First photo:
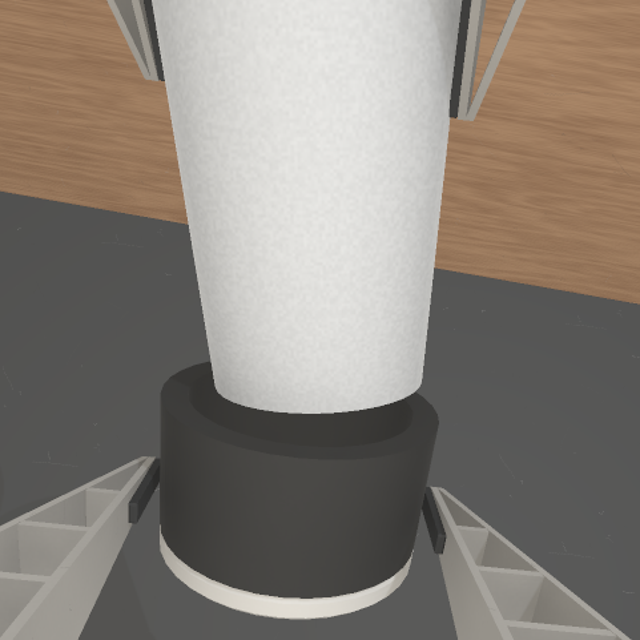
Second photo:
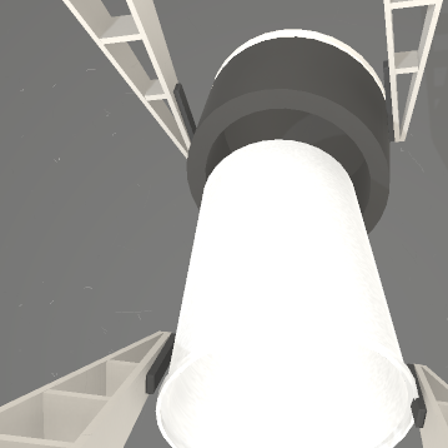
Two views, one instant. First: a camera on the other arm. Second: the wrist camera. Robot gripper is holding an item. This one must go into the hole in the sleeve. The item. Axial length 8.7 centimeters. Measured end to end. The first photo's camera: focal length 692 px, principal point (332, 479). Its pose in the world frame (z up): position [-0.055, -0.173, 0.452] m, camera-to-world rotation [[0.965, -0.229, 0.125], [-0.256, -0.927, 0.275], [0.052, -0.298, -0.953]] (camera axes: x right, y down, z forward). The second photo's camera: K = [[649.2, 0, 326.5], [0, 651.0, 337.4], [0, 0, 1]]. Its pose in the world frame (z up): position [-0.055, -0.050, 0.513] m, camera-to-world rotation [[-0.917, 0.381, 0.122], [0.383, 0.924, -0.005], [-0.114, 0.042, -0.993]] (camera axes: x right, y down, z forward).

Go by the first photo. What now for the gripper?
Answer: Swing the item's tail end 8° to the right, pivoting on its tip. Shift the item 3.5 mm to the left and 6.1 mm nearer to the camera. Then push it straight in.
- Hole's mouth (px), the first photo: (302, 399)
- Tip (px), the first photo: (318, 379)
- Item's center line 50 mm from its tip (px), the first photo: (312, 167)
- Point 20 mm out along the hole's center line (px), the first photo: (310, 321)
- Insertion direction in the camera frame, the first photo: [-0.12, 0.89, 0.45]
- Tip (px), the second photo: (279, 207)
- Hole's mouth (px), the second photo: (288, 185)
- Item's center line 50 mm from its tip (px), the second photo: (284, 312)
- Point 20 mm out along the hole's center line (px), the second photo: (281, 222)
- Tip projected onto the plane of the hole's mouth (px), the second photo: (281, 200)
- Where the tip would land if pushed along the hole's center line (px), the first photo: (316, 393)
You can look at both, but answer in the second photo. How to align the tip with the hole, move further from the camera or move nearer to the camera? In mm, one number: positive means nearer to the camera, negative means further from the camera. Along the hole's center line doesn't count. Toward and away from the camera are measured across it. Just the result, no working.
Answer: 6.9
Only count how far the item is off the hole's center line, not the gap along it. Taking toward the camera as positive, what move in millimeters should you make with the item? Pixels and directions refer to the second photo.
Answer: 6.9 mm
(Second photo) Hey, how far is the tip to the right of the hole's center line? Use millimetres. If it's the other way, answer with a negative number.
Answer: -1.4
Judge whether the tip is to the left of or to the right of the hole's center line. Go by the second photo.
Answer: Left
